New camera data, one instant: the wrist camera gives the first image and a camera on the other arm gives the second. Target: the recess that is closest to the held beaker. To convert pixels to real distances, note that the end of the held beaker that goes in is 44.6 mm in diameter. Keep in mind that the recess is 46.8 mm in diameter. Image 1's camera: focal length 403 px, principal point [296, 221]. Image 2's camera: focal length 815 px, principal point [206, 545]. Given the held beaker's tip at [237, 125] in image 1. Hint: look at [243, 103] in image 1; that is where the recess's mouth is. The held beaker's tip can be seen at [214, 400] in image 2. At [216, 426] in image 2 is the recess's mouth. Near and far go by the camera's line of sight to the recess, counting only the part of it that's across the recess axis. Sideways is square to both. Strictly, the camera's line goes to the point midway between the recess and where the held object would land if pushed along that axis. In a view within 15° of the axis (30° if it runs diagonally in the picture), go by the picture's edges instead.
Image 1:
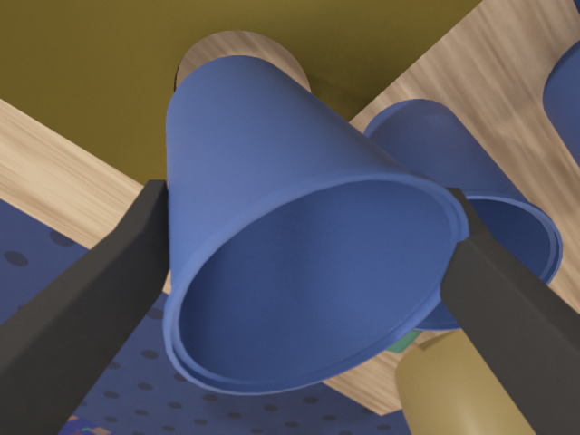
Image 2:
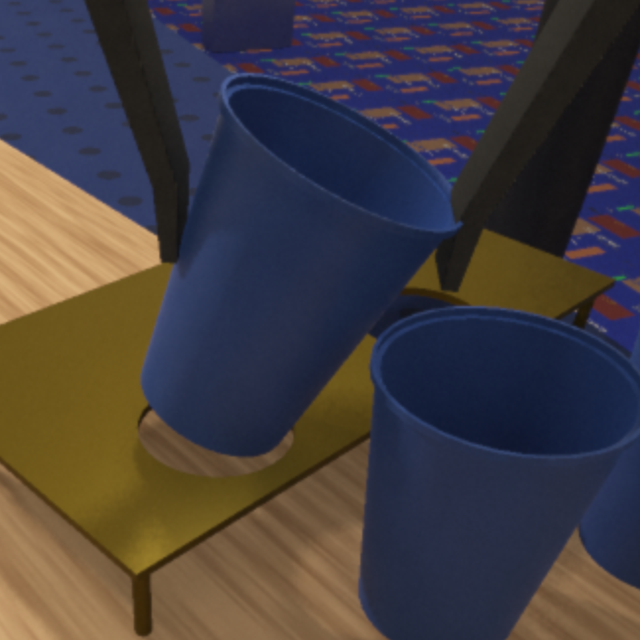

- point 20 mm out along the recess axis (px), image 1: [234, 132]
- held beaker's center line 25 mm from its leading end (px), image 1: [258, 166]
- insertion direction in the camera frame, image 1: [0.03, -0.66, 0.75]
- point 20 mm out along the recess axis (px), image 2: [218, 368]
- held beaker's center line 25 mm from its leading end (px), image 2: [251, 330]
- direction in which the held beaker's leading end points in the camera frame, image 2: [-0.39, 0.63, 0.68]
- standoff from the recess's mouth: 11 mm
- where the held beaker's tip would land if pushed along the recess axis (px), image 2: [213, 431]
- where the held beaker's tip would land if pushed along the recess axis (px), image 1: [242, 110]
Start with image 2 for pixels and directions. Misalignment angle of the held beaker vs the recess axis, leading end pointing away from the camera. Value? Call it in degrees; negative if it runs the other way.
2.3
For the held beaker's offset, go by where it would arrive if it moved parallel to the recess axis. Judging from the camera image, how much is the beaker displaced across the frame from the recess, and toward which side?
1 mm toward the left
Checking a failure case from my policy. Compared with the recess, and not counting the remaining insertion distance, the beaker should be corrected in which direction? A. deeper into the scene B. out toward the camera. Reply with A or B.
A
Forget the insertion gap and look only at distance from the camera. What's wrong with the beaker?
Too close to the camera.
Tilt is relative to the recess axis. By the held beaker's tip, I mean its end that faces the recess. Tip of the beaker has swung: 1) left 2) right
1
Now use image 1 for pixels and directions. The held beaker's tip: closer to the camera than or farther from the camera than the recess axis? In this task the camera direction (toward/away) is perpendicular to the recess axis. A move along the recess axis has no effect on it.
farther
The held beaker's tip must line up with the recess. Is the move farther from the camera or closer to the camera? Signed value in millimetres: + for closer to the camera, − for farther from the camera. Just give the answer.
3
